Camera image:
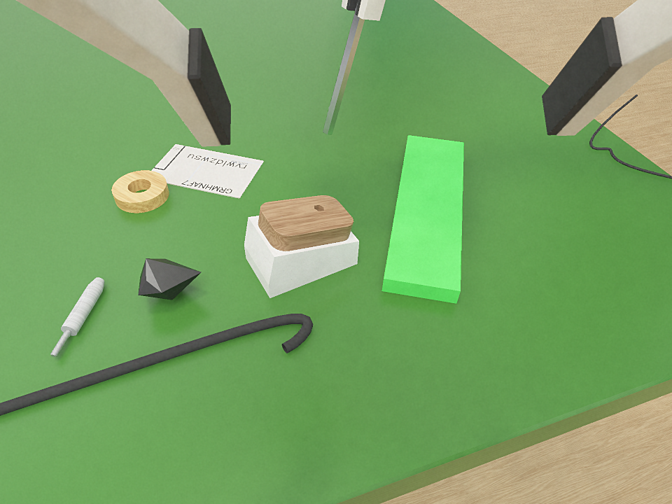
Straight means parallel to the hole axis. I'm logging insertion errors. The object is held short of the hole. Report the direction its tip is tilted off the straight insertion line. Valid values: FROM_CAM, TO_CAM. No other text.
FROM_CAM
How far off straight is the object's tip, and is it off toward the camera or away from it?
3°, away from the camera
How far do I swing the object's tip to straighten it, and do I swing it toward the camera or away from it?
3°, toward the camera
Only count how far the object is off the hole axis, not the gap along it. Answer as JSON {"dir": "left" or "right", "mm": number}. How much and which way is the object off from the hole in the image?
{"dir": "left", "mm": 6.2}
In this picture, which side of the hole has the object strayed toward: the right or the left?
It has strayed toward the left.
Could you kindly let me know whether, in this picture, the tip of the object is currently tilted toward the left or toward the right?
The tip is tilted toward the left.
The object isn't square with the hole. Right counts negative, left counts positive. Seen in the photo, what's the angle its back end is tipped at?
-2°
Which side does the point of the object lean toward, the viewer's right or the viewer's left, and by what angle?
The viewer's left, 2°
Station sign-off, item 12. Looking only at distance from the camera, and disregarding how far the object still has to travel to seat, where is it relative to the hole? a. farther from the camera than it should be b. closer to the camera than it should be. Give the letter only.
b
